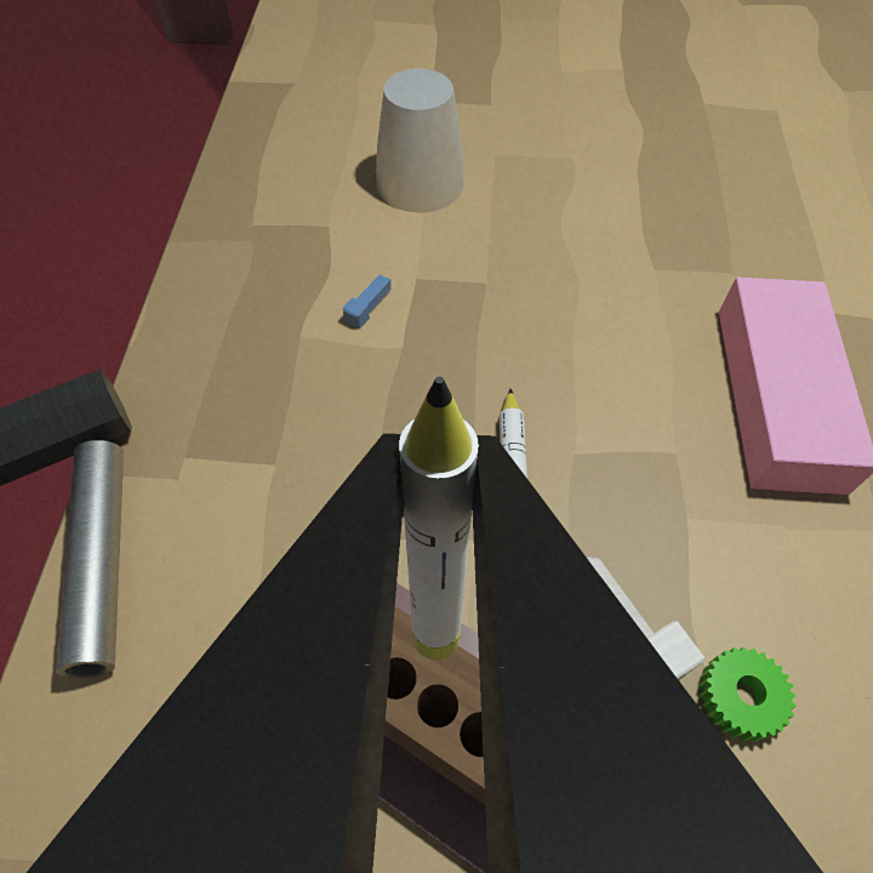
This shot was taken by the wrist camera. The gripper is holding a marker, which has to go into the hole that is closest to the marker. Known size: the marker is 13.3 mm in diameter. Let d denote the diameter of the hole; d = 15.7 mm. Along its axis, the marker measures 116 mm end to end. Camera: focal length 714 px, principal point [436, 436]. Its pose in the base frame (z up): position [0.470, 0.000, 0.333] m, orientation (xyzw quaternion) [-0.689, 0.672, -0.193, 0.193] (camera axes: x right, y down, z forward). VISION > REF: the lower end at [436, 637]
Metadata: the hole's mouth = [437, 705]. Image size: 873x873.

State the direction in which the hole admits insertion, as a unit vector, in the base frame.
[0.00, 0.00, -1.00]
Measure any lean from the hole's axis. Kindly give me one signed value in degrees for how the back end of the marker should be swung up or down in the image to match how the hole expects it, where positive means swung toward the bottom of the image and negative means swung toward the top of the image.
+3°
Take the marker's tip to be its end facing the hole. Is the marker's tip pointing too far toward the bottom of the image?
Yes
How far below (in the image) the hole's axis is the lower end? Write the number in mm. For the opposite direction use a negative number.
-3
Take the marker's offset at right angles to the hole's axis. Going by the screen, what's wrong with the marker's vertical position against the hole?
It's high
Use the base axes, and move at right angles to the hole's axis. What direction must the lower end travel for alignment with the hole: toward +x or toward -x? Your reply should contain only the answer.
-x
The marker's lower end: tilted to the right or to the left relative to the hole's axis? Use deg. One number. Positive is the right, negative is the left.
0
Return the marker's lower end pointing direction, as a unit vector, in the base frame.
[-0.04, 0.00, -1.00]
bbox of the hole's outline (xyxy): [417, 684, 458, 727]
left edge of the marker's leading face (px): [416, 637]
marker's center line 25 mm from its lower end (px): [436, 605]
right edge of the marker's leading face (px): [456, 637]
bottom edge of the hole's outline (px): [437, 727]
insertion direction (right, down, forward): [-0.01, 0.52, 0.85]
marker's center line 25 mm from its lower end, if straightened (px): [436, 609]
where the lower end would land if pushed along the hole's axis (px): [434, 697]
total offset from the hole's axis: 3 mm
